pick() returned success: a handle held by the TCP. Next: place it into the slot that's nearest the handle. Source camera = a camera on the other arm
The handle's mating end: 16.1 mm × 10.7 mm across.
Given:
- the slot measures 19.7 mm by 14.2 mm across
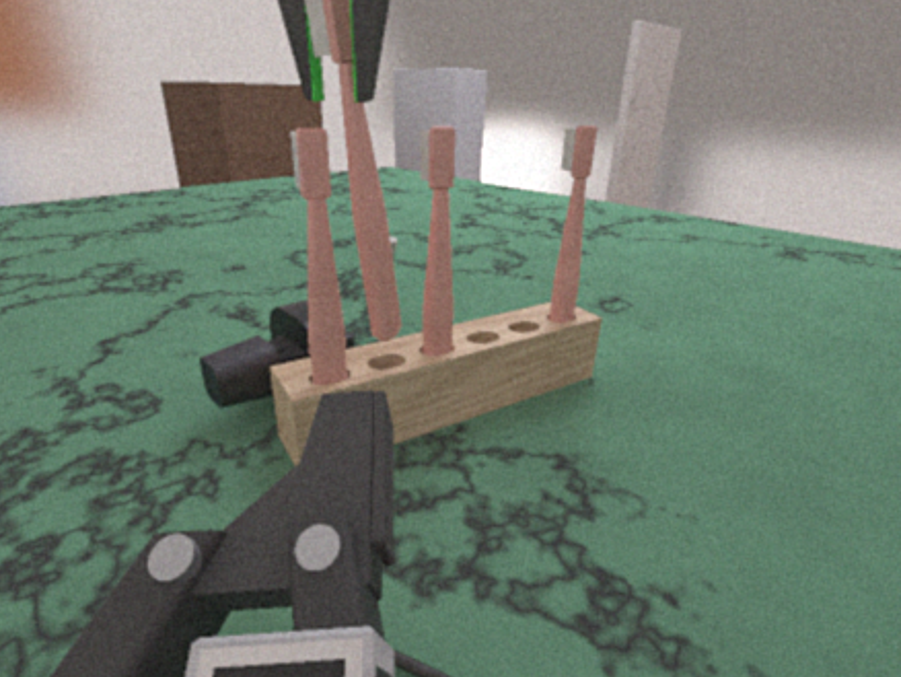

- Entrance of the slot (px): (386, 361)
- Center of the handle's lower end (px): (388, 336)
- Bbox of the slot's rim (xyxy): [366, 353, 405, 369]
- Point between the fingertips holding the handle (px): (339, 101)
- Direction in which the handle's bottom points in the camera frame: [0.08, 0.87, 0.48]
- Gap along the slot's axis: 14 mm
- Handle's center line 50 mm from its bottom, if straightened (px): (386, 232)
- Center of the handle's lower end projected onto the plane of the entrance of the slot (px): (388, 363)
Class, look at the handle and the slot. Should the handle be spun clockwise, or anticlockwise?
clockwise
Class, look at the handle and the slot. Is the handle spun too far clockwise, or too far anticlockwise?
anticlockwise
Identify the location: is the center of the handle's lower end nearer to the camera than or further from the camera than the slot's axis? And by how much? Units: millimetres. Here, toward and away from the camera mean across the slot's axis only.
Nearer, 2 mm
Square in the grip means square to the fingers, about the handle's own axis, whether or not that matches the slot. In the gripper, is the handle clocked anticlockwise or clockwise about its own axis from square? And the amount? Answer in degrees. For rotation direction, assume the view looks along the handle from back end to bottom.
Hard to tell from this view: probably between 19 degrees clockwise and 9 degrees anticlockwise. A closer look or another angle would help.
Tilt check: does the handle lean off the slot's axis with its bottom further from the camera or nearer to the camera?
Further
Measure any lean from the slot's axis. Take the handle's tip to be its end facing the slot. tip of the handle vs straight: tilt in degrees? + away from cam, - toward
+3°
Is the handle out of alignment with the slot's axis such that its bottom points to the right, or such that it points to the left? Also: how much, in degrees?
Right, 7 degrees
